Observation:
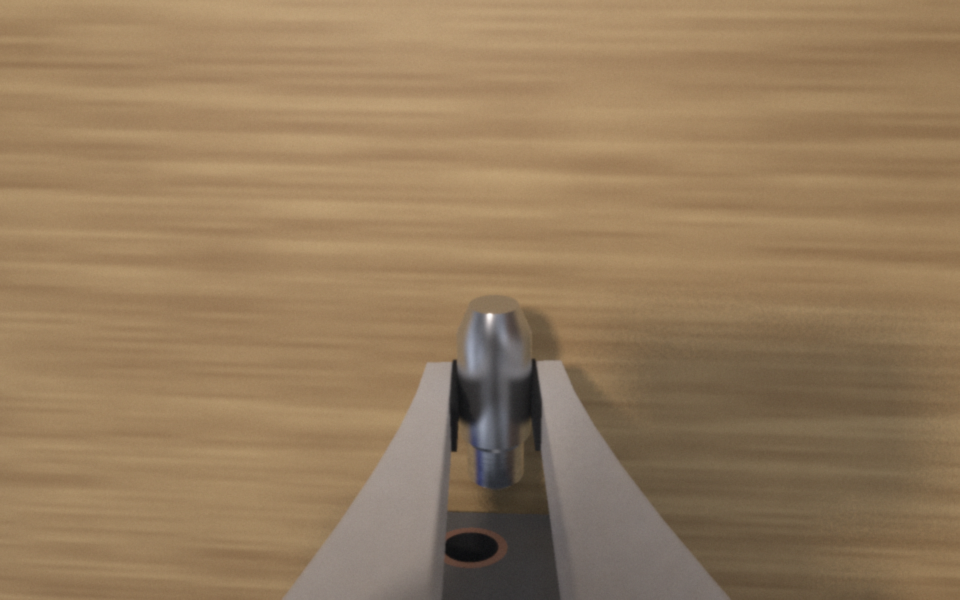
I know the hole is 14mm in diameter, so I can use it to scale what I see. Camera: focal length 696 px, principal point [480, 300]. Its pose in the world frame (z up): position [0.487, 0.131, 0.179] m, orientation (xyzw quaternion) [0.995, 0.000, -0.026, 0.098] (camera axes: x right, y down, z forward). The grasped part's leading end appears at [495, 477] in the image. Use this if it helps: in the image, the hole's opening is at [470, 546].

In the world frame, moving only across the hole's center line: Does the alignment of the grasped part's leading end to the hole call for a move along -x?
yes

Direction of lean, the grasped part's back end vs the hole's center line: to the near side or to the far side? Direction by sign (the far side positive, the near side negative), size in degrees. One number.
-11

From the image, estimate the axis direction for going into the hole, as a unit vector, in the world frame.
[0.00, -1.00, 0.00]

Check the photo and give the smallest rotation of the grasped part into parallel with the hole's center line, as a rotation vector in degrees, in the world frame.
[-11, 0, 0]

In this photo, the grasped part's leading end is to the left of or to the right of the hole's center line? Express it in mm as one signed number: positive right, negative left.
6.2

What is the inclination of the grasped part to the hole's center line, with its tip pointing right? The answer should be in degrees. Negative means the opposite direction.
1

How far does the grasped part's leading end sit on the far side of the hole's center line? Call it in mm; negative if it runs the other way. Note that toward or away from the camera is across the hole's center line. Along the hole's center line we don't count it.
0.3
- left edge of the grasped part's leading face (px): [476, 478]
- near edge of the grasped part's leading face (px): [496, 490]
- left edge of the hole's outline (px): [442, 546]
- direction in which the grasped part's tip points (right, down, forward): [0.02, 0.93, 0.38]

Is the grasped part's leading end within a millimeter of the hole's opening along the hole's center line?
no
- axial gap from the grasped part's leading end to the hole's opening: 18.4 mm
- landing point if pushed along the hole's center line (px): [495, 546]
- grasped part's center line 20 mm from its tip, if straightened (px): [495, 400]
